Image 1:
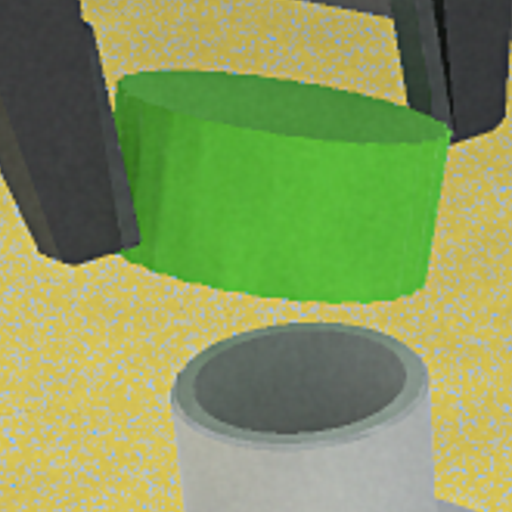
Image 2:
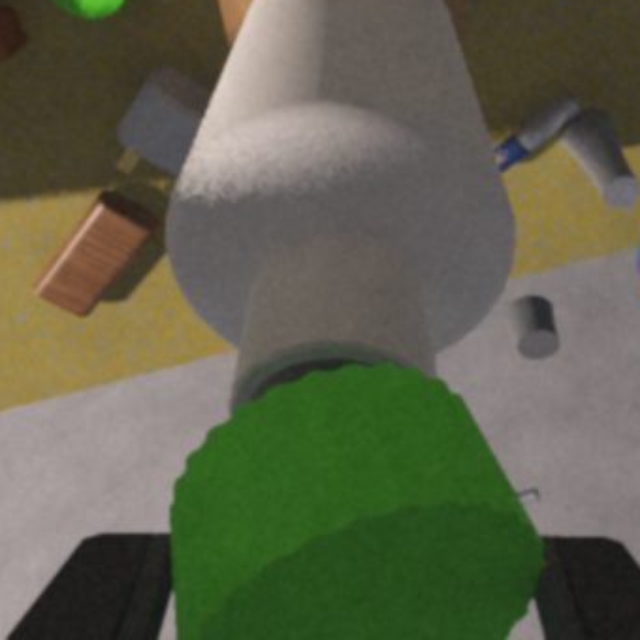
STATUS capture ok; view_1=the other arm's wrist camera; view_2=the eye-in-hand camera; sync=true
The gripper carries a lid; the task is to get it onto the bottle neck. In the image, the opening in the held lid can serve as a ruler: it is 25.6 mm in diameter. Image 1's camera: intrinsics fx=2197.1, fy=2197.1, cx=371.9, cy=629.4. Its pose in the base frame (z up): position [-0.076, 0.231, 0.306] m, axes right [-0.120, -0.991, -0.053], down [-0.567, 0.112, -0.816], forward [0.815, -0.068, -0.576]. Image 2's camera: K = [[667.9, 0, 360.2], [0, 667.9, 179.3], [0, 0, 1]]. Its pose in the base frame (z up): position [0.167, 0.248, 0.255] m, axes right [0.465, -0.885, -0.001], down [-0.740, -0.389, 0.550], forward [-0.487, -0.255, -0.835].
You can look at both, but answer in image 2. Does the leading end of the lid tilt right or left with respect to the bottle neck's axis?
Left
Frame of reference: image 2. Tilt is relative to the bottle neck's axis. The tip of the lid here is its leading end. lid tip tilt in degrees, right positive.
-17
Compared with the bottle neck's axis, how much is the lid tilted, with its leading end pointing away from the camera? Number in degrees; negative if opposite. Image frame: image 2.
5
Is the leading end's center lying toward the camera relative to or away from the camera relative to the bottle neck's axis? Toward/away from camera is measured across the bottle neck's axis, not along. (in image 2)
Toward
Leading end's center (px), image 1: (264, 256)
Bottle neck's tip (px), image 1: (299, 379)
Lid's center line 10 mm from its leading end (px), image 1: (278, 150)
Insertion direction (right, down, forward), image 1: [0.05, 0.82, 0.58]
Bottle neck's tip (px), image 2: (334, 418)
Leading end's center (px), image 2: (331, 482)
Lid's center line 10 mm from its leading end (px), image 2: (360, 581)
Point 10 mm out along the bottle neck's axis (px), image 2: (331, 500)
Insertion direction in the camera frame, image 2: [0.00, -0.55, 0.84]
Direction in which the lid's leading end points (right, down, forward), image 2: [-0.29, -0.47, 0.83]
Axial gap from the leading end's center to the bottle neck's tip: 11 mm
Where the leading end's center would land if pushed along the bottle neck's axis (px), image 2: (335, 391)
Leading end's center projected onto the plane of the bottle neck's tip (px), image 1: (273, 361)
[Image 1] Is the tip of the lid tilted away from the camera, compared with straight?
No
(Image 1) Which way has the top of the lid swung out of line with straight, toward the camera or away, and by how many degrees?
Away from the camera, 12°
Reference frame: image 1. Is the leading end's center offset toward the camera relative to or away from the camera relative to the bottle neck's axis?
Away
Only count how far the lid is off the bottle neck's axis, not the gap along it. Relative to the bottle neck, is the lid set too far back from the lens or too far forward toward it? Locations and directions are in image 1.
Too far back from the lens, 4 mm.
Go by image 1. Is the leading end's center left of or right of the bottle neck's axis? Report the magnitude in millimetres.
Left, 2 mm
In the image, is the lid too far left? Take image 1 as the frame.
Yes
